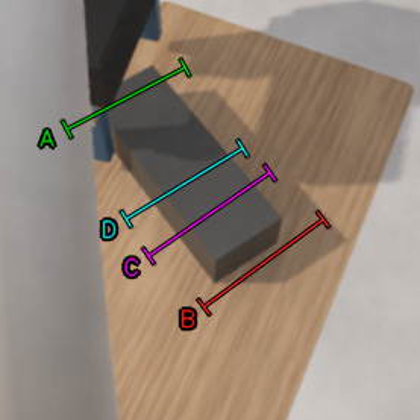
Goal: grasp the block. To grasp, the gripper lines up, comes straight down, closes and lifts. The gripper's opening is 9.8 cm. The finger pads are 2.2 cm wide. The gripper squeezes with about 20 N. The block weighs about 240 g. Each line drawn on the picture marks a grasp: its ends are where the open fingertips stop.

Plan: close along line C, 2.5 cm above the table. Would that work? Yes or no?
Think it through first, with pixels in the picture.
Open fingertips: [148, 256] and [269, 172]
Way in: clear.
The fingers overlap it by 1.0 cm from their tips.
Width at the pads: 5.2 cm
Once gripped, the pads press on it about 5° from head-on.
Weight: about 240 g
Center of mass: [182, 169], 4.1 cm horizontally from the middle of where it's gripped
The pads can hold that.
Answer: Yes
